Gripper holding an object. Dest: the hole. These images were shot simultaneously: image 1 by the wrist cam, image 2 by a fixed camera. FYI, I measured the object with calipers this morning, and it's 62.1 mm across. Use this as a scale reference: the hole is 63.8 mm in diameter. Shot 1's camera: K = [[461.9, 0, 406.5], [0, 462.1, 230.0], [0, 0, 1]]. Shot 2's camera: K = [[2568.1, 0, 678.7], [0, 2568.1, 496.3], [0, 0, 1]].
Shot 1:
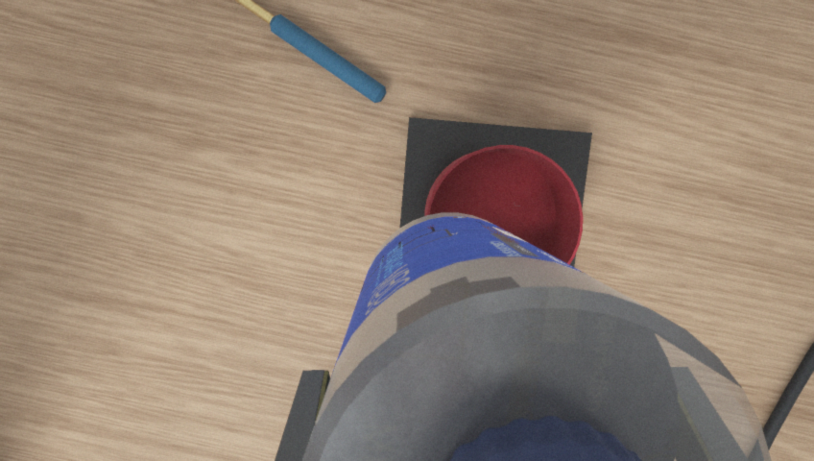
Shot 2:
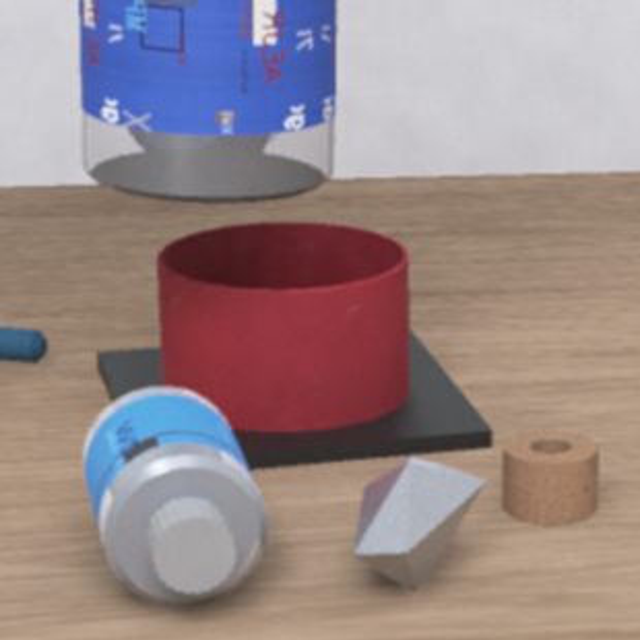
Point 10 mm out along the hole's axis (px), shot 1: [508, 227]
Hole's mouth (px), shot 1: [504, 224]
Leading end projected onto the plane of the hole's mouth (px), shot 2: [213, 287]

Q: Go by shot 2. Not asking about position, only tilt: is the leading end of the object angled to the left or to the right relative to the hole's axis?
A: Left
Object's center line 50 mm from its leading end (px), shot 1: [467, 346]
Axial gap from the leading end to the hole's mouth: 29.4 mm
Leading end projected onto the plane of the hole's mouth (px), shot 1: [444, 278]
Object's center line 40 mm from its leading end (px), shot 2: [209, 14]
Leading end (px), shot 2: [209, 174]
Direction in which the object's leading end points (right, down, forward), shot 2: [-0.06, 0.94, 0.35]
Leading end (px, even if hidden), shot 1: [448, 296]
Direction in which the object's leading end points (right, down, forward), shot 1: [-0.01, -0.12, 0.99]
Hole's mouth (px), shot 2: [283, 254]
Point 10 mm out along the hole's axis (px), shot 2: [282, 218]

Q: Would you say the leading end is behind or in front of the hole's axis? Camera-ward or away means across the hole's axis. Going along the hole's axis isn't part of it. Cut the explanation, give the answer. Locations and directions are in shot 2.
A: In front

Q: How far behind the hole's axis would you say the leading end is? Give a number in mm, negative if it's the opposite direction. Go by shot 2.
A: -28.9

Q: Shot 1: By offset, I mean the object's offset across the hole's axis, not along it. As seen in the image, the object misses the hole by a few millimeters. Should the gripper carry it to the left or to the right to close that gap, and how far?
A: To the right, 25.1 mm

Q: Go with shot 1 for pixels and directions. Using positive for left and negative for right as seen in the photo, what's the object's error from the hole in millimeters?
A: +25.1 mm
